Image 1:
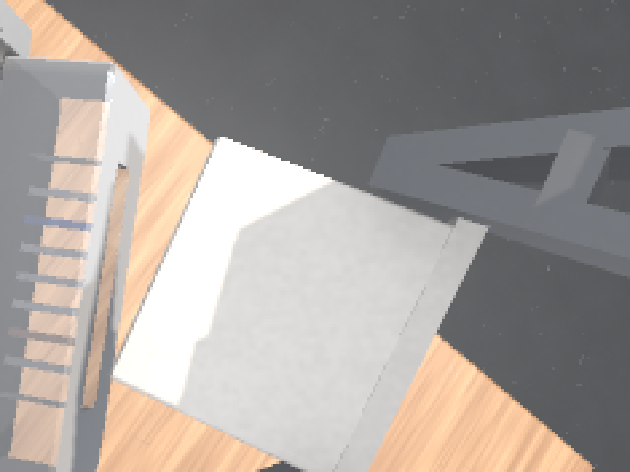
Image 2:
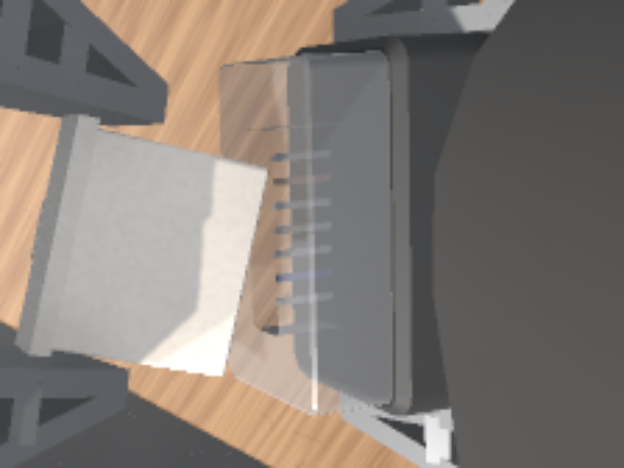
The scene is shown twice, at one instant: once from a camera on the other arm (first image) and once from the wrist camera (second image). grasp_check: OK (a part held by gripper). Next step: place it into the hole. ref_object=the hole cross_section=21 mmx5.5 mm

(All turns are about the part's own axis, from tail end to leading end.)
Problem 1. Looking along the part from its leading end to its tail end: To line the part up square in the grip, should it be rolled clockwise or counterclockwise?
clockwise

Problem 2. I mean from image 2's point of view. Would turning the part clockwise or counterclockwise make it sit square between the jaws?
counterclockwise
